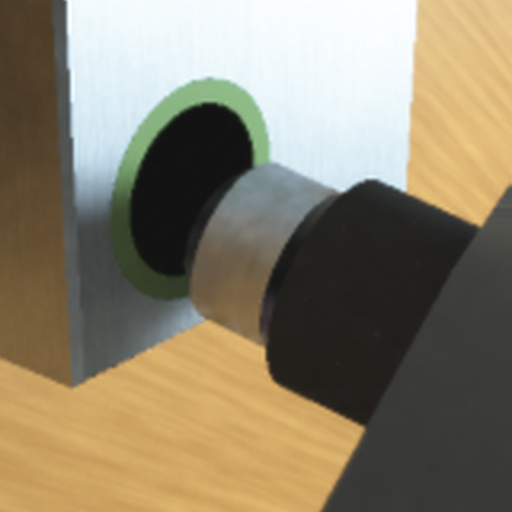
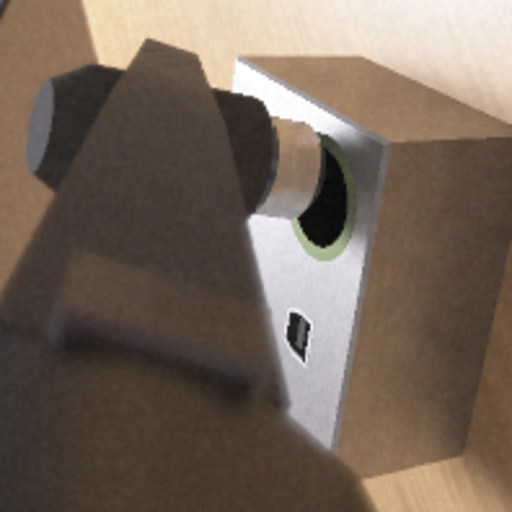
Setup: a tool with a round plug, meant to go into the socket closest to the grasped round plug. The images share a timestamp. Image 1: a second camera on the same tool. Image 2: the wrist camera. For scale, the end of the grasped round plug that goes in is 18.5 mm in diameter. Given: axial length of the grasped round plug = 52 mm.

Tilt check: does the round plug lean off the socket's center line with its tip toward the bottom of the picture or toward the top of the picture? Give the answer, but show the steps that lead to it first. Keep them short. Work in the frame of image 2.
Tip at (308, 172)
50 mm back along its center line: (49, 128)
If it were straight, that would be at (49, 188)
The difference has a component of 61.4 px toward the top of the picture
At about 6.02 px/mm, that's 61.4 / 6.02 = 10.2 mm
Its tail end leans asin(10.2 / 50) = 12° that way, so its tip points toward the bottom of the picture
So: Down
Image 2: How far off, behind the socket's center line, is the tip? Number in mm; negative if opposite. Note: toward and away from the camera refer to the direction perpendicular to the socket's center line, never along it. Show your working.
Image 2: tip at (308, 172), socket at (319, 196)
Image 1: tip at (221, 230), socket at (194, 190)
Let g be the gap along the axis, d the offset away from image 2's camera, and s the offset downward in image 2
s ≈ -4.7 mm
In image 2 it looks 1.8 mm out along the axis: 0.84 g + 0.54 d + 0.01 s = 1.8
In image 1 it looks 3.1 mm across the axis (down is positive): -0.81 d - 0.59 s = 3.1
Solving: g = 2.5 mm, d = -0.4 mm
So: -0.4
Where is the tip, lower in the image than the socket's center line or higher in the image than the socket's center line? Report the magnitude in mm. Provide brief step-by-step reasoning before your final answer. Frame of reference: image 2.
Tip at (308, 172), socket at (319, 196)
Gap along the axis ≈ 2.4 mm
Pushed straight in, it lands at (318, 172)
Its miss has a component of 24.7 px toward the top of the picture
Scale that way ≈ 5.28 px/mm
Offset = 24.7 / 5.28 = 4.7 mm
So: 4.7 mm higher
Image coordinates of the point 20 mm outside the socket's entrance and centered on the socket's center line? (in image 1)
(346, 244)
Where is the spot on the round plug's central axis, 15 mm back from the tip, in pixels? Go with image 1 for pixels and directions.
(340, 287)
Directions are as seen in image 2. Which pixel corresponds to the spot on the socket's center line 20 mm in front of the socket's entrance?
(225, 204)
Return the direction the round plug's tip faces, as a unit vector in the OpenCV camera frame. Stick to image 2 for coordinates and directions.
[0.89, 0.17, 0.42]
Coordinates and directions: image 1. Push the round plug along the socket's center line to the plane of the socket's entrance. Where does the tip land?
(204, 224)
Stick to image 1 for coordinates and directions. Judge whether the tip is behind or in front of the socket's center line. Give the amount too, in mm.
3.5 mm behind
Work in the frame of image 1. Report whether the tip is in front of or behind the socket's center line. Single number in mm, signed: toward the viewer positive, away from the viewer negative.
-3.5
